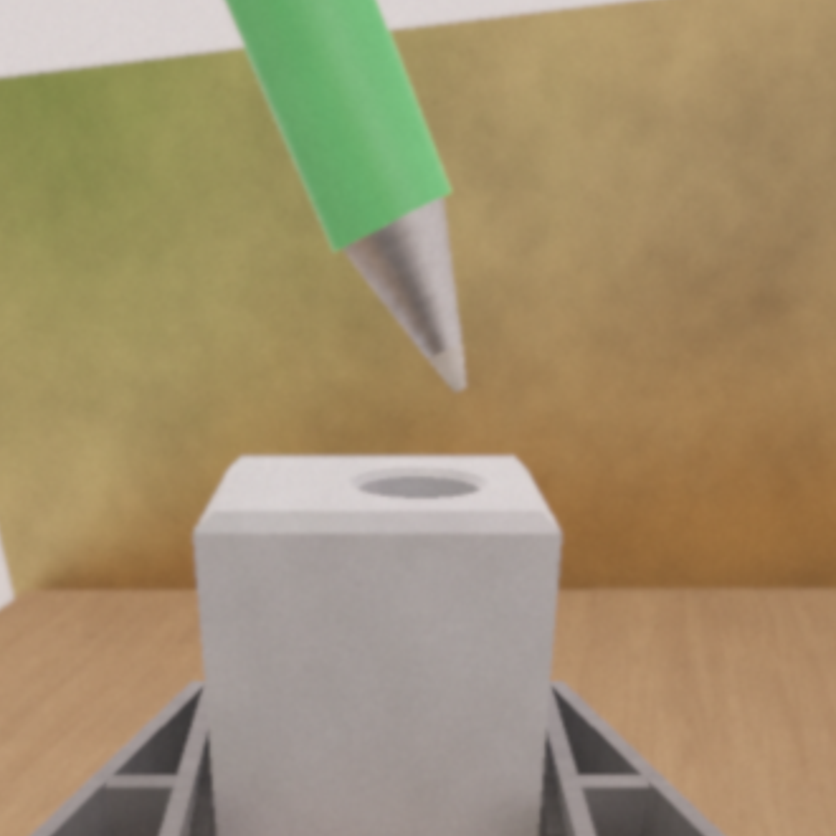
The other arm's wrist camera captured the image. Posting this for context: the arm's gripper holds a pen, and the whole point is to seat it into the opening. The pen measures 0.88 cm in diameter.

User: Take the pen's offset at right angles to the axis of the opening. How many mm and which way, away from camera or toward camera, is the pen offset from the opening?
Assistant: 12.8 mm toward the camera.

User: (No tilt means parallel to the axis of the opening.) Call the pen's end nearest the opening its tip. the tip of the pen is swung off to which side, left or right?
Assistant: right

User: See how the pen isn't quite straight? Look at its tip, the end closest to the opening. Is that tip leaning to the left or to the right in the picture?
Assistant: Right

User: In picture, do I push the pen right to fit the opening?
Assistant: No

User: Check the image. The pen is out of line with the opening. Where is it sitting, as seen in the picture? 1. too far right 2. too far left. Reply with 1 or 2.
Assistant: 1

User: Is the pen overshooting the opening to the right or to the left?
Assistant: right
